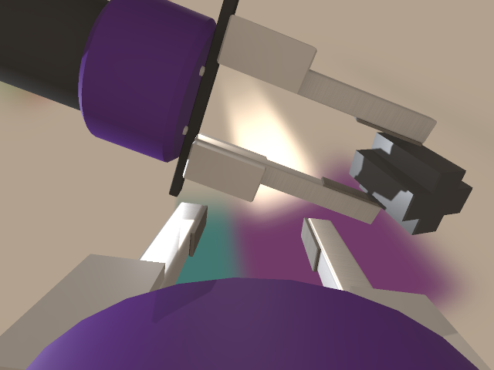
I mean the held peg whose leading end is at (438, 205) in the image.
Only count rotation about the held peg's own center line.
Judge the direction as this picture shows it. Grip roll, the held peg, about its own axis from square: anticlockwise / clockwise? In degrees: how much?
anticlockwise, 15°
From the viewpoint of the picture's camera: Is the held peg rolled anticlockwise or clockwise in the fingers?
anticlockwise
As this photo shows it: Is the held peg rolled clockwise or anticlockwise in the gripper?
anticlockwise
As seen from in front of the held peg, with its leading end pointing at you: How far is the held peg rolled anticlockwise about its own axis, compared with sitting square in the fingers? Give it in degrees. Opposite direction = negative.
15
